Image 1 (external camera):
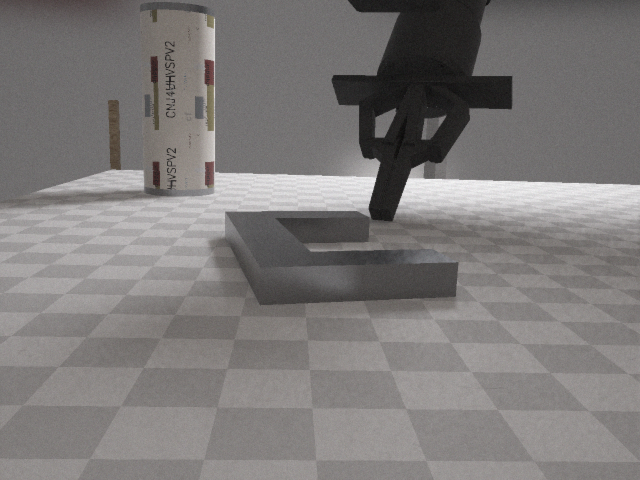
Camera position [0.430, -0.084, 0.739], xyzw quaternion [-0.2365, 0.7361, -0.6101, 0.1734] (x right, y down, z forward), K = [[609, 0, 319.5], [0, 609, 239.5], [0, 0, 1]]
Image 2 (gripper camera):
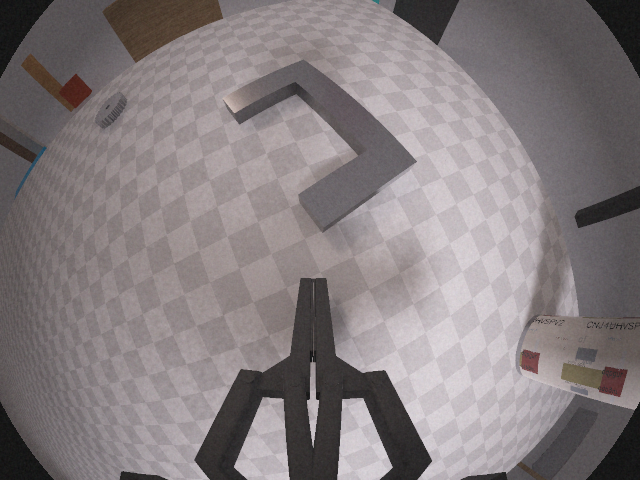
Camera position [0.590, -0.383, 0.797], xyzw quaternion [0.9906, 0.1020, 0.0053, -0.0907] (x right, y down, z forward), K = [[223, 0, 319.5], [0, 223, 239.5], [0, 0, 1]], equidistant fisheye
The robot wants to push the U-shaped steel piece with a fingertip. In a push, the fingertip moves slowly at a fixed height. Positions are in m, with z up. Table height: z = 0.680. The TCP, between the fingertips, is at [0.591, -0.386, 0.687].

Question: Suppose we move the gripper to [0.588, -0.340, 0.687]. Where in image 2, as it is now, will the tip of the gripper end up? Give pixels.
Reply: [327, 197]

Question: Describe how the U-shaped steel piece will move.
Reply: It slides along with almost no turn.

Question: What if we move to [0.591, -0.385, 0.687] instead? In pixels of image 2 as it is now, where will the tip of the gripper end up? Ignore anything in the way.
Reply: [314, 283]

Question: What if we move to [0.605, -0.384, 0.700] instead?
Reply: [345, 288]

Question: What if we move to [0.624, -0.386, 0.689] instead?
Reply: [378, 298]
